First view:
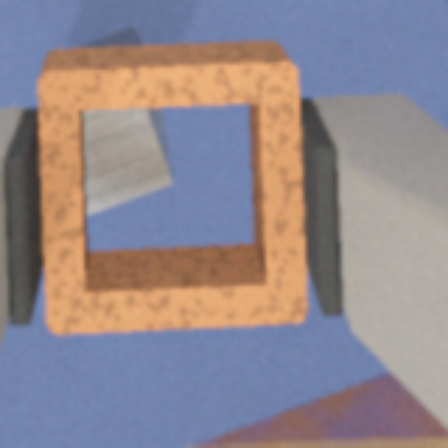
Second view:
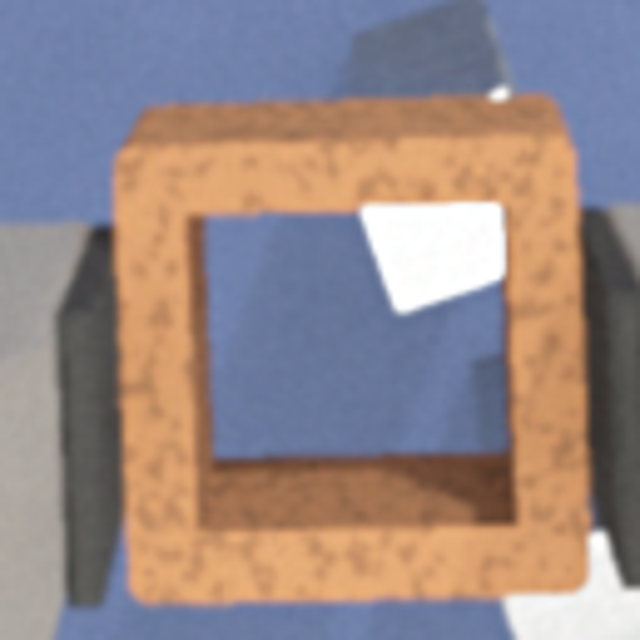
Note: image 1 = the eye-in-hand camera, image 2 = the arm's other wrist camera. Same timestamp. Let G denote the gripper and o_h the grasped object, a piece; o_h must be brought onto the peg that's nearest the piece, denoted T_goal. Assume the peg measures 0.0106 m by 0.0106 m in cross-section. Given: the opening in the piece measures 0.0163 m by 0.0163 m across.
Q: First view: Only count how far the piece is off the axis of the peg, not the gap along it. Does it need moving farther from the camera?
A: Yes.
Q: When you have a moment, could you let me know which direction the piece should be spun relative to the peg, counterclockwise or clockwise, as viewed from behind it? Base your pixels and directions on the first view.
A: Counterclockwise
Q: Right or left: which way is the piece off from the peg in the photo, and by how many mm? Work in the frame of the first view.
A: Right, 5.8 mm
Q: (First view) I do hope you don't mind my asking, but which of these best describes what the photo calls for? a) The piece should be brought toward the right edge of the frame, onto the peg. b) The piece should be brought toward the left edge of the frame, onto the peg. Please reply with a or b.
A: b
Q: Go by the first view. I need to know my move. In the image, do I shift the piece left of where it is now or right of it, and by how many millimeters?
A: Left of it, 5.8 mm
